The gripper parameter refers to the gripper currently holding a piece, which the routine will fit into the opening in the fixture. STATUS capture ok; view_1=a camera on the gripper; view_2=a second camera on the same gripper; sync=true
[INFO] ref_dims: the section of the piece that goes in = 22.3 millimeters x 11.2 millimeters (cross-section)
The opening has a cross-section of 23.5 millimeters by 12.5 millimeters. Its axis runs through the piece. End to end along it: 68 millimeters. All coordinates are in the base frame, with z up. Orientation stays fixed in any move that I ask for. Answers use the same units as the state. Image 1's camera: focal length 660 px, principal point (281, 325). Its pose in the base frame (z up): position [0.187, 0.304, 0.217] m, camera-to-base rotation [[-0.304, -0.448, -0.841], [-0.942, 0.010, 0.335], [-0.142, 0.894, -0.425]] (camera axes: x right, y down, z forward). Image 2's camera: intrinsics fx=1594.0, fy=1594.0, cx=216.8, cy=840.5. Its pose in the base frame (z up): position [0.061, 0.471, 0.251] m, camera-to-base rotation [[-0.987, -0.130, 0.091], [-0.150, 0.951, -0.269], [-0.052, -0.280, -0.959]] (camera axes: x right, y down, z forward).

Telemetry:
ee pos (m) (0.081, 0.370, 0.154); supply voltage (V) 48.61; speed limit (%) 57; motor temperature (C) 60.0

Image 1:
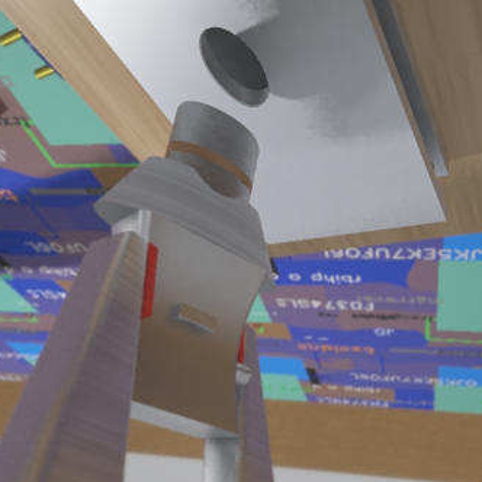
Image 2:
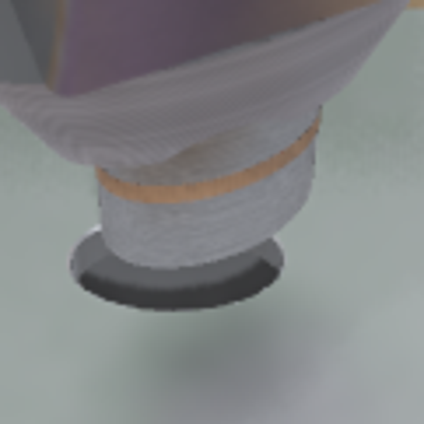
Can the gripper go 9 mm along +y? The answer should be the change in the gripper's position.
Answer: (0.000, 0.009, 0.000)

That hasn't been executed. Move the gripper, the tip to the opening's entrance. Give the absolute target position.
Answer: (0.086, 0.367, 0.141)
